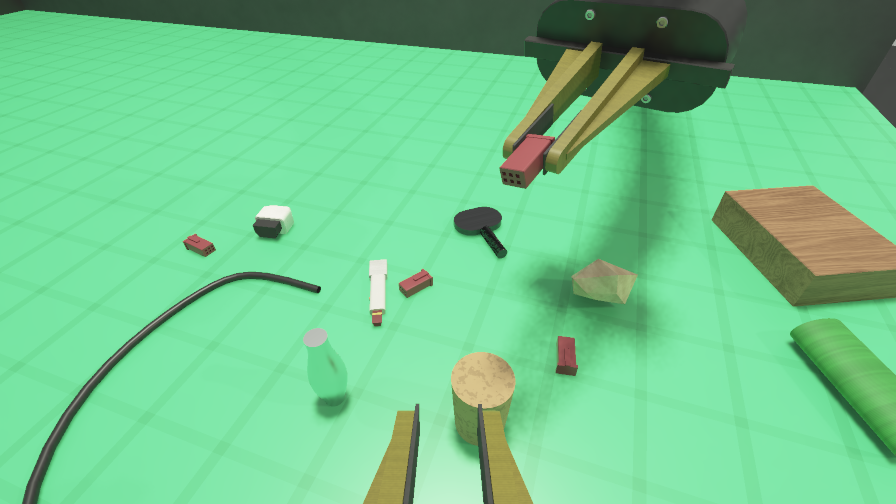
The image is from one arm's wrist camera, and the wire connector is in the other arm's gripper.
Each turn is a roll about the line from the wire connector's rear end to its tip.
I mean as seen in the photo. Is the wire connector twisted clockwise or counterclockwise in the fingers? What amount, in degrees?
Counterclockwise, 8.6°
